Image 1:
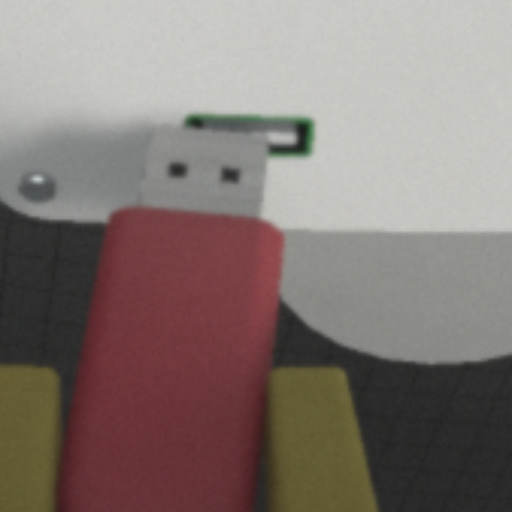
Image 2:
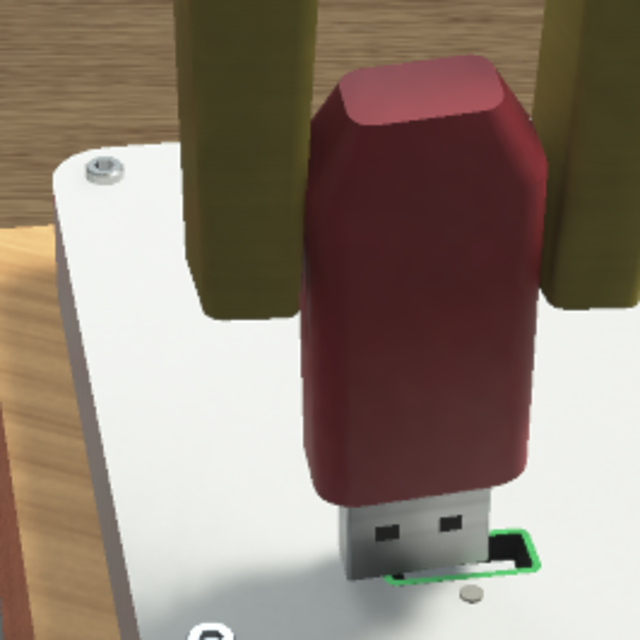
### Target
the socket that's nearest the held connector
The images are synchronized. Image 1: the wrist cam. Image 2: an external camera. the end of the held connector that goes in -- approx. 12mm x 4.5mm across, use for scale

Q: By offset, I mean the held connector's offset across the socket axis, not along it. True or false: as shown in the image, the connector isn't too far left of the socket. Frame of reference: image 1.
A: False

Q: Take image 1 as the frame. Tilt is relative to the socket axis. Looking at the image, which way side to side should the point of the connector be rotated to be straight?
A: Left

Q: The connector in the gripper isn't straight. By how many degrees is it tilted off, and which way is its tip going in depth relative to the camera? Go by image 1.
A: 9°, tip toward the camera

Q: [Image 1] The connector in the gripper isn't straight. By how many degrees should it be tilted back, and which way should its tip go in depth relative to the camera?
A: 9°, tip away from the camera
